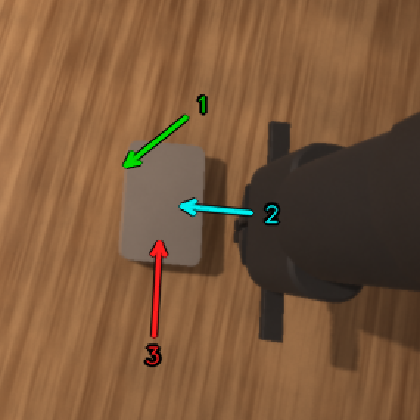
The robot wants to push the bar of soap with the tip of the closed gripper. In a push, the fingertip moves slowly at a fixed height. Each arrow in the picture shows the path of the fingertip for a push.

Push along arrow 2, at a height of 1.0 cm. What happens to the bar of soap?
It slides along with almost no turn.
